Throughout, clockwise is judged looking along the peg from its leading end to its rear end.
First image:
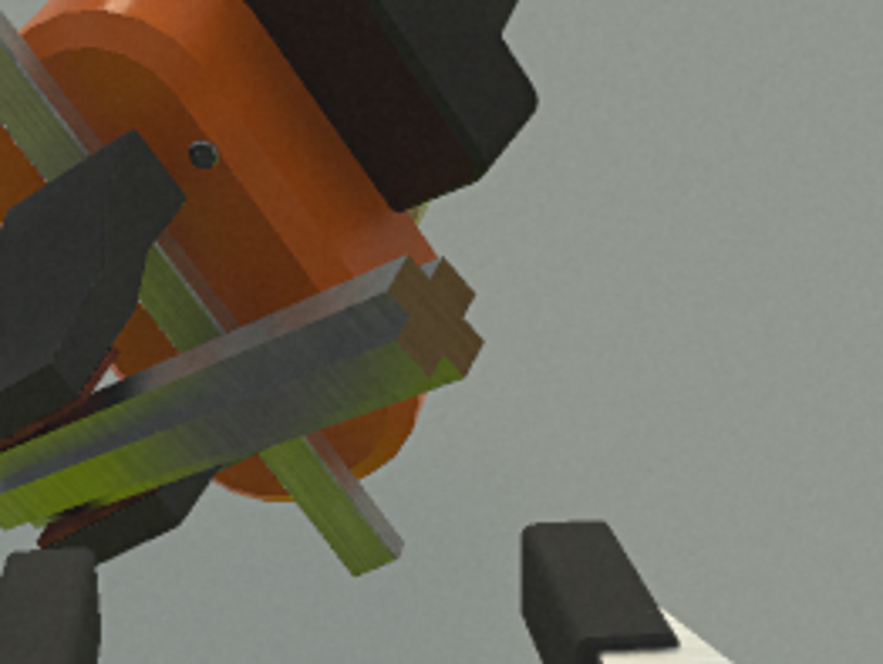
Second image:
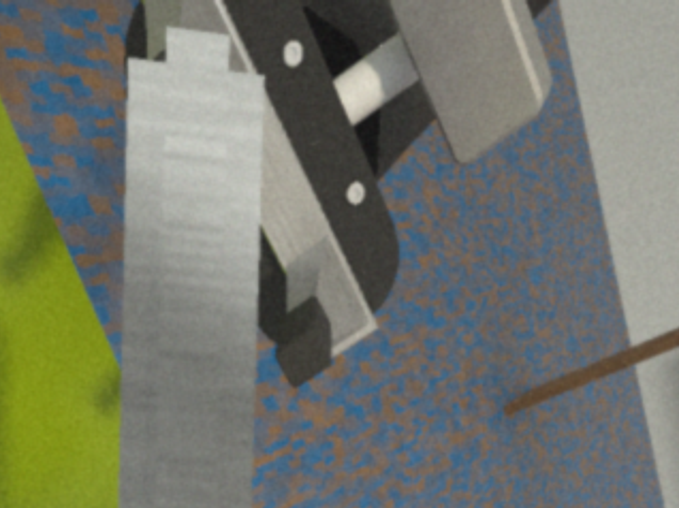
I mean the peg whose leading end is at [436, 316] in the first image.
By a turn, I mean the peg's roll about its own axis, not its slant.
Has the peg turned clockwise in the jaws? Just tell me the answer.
no
